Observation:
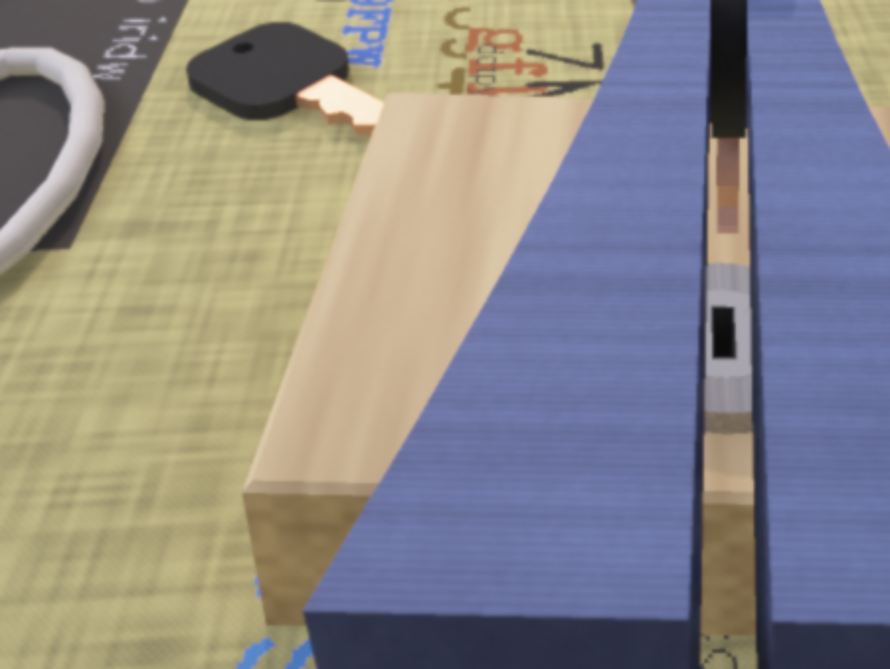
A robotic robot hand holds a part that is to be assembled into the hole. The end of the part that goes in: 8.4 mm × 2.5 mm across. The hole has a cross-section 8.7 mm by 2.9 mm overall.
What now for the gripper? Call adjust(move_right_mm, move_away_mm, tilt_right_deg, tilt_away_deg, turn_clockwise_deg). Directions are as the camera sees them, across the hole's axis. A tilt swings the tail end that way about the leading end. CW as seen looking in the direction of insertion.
adjust(0.3, -2.4, 3, 0, -2)
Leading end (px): (727, 226)
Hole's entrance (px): (723, 332)
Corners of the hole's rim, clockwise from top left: (710, 306), (734, 306), (737, 359), (712, 359)
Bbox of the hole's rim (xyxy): [710, 306, 737, 359]
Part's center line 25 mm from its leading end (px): (728, 41)
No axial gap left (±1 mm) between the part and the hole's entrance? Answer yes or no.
No
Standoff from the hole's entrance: 14 mm
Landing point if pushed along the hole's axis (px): (721, 317)
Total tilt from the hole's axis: 3°
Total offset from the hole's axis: 2 mm
